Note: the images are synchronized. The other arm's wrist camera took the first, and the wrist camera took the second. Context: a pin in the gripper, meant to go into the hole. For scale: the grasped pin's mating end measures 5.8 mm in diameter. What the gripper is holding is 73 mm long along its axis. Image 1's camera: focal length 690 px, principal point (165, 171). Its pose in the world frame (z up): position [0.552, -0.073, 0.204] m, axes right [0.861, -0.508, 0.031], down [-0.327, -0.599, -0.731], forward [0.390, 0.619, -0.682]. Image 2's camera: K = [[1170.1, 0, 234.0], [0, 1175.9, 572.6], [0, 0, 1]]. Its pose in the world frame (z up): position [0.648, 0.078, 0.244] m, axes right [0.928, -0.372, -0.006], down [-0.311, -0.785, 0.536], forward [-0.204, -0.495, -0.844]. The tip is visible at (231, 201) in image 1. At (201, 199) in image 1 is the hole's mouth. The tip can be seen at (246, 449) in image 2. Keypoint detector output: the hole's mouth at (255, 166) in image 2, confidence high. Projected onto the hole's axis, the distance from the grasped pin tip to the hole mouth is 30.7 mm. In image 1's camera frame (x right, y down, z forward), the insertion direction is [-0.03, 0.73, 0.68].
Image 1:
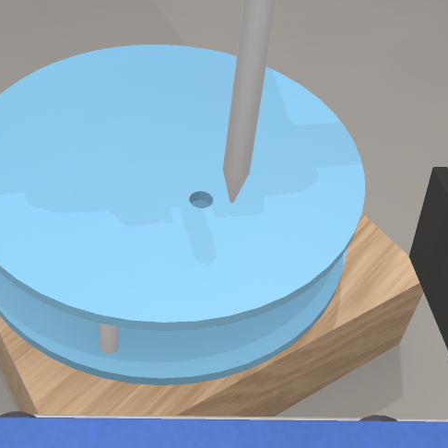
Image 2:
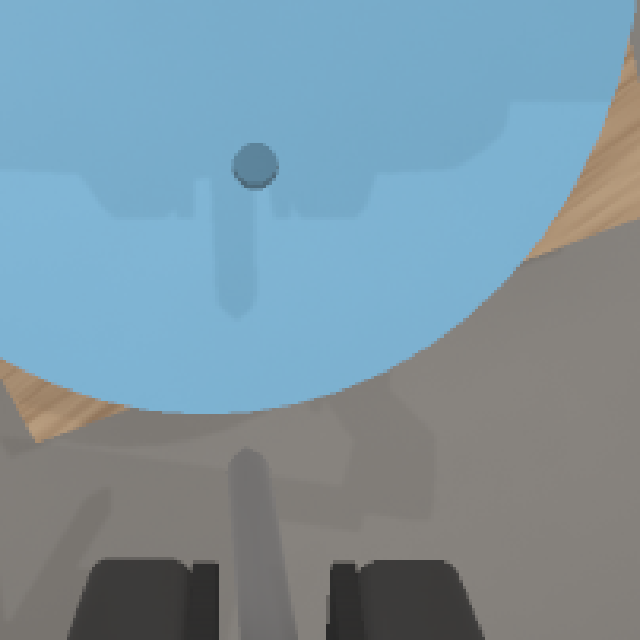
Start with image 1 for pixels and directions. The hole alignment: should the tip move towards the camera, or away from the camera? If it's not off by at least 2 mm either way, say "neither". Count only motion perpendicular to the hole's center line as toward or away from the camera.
Away
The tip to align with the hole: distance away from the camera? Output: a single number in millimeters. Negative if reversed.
+30
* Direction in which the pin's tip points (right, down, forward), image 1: [-0.05, 0.80, 0.59]
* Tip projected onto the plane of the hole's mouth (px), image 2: (245, 364)
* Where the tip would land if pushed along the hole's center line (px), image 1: (219, 288)
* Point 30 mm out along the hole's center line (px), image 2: (257, 224)
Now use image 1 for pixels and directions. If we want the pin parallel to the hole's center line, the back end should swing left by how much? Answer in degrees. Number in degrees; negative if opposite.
+0.3
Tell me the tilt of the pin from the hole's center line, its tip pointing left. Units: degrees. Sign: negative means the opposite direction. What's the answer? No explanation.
+0.3
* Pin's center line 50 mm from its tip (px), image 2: (266, 618)
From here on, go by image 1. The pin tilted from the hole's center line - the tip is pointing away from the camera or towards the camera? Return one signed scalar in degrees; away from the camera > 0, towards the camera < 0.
-6.8
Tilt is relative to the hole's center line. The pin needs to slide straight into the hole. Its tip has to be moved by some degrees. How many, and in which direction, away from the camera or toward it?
6.8 degrees, away from the camera.
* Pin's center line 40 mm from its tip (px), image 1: (255, 33)
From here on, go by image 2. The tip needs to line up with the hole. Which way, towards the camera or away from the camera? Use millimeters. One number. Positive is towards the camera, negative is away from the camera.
+31
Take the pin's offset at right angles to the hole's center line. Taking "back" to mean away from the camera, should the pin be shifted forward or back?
forward
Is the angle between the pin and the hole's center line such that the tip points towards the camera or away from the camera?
Away
